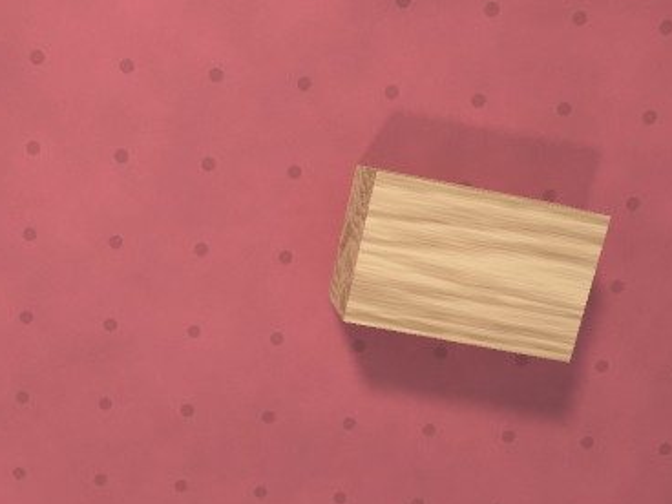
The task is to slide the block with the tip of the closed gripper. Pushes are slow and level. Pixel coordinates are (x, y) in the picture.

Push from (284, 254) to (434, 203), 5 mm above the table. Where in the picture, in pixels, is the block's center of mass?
(458, 259)

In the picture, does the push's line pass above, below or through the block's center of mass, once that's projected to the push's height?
Above it

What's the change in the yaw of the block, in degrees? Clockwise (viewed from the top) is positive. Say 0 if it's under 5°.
20
